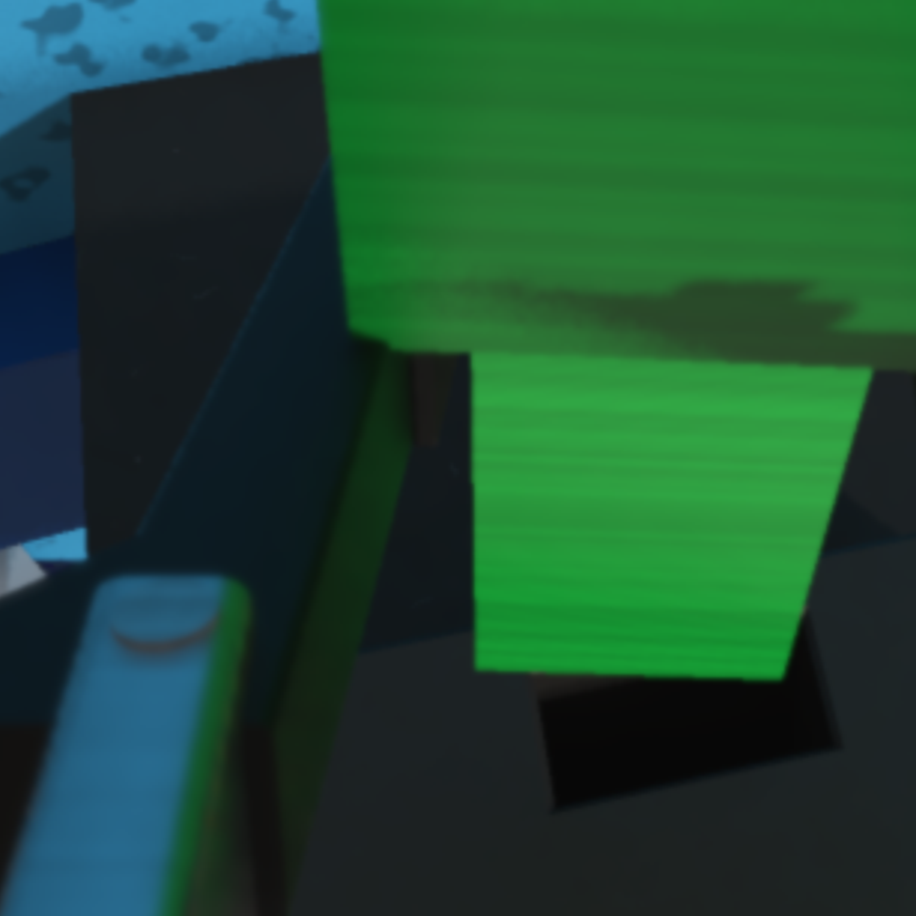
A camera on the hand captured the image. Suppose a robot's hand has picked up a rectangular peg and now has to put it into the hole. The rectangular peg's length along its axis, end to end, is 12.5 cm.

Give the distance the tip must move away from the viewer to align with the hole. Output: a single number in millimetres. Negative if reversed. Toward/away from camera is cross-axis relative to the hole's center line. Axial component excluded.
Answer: 3
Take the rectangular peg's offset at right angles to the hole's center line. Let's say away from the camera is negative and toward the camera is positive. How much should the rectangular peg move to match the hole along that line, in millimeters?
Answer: -3 mm
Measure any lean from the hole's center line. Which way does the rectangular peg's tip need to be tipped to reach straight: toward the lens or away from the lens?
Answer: Toward the lens, by 3°.
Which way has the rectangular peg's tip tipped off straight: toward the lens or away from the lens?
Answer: Away from the lens, by 3°.
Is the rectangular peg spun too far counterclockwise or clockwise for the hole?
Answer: Clockwise
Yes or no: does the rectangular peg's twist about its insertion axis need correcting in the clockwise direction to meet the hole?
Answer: No
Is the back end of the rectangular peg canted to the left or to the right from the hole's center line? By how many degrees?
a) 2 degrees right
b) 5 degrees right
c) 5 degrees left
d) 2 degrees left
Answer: b
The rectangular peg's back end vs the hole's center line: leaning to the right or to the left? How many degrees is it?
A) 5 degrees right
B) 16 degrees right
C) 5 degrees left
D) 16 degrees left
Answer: A
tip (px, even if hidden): (631, 611)
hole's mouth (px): (682, 707)
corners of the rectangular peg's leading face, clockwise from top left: (498, 553), (766, 562), (767, 670), (490, 662)
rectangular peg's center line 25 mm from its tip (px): (646, 500)
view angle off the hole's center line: 21 degrees
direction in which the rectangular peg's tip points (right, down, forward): [-0.10, 0.61, 0.79]
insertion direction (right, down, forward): [-0.01, 0.64, 0.77]
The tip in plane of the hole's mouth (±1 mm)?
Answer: no
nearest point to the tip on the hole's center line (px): (677, 582)
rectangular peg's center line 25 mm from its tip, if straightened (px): (621, 489)
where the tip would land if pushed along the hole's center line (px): (640, 734)
